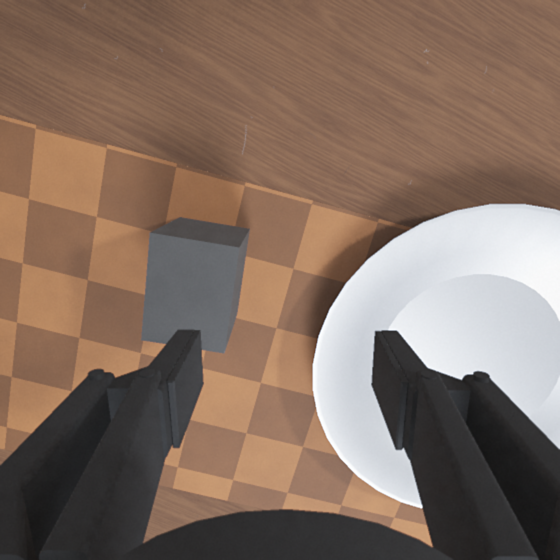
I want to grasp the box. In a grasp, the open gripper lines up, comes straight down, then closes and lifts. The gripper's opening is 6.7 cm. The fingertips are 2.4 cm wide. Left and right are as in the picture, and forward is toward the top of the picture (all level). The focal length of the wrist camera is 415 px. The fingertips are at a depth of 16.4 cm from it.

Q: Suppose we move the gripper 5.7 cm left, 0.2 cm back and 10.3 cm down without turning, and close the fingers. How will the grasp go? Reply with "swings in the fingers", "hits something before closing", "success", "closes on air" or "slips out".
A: success

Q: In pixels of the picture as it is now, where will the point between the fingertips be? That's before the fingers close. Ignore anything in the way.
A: (197, 286)

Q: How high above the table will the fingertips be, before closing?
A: 4.3 cm
